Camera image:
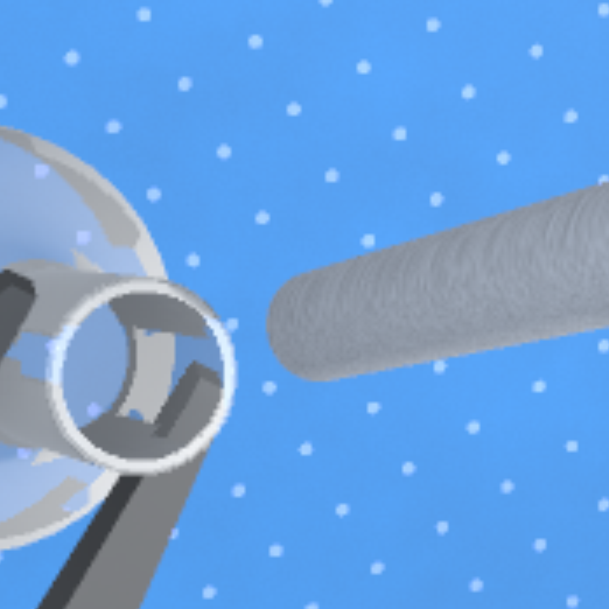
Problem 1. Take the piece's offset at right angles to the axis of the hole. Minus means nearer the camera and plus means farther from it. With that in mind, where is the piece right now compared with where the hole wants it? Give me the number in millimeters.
+15.2 mm

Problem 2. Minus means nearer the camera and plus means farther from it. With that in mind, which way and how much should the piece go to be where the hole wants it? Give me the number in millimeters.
-15.2 mm

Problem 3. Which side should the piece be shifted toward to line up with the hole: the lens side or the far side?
the lens side

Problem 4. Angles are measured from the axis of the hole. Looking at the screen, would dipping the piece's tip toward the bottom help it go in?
No

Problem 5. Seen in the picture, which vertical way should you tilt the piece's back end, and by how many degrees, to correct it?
Down, 7°

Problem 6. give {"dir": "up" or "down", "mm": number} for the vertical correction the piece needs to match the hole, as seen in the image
{"dir": "down", "mm": 6.9}

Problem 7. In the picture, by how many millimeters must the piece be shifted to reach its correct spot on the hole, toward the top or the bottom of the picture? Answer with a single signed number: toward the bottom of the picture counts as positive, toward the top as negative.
+6.9 mm

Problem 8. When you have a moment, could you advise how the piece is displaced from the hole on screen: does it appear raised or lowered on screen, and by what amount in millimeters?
Raised, 6.9 mm
